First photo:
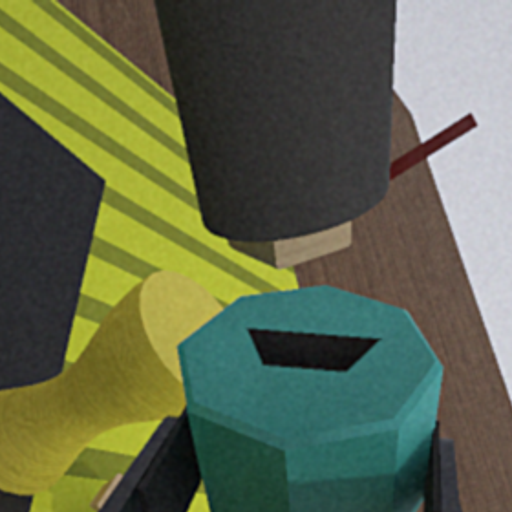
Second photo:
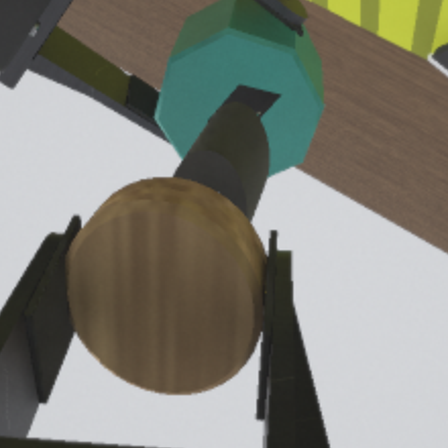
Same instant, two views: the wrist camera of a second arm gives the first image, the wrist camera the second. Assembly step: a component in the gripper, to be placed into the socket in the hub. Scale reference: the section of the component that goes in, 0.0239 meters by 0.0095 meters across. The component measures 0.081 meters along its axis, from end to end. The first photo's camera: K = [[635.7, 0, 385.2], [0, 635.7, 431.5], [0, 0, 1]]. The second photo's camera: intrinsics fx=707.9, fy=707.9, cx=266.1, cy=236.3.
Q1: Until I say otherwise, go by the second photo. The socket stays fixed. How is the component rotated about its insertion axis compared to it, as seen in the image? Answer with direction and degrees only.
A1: counterclockwise 36 degrees
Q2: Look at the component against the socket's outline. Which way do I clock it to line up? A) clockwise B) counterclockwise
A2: A
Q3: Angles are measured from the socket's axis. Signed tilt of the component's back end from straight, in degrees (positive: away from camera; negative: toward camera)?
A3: -4°
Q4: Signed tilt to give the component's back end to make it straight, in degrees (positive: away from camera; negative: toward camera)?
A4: +4°
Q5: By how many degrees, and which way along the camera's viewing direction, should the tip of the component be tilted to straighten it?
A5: 4° toward the camera
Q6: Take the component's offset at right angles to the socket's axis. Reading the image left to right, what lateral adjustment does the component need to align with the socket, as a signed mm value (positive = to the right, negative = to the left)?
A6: -2.4 mm
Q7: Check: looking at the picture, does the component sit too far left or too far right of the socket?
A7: Too far right
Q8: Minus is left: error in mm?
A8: 2.4 mm
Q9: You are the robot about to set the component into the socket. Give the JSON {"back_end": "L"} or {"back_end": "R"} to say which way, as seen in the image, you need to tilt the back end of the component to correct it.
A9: {"back_end": "R"}
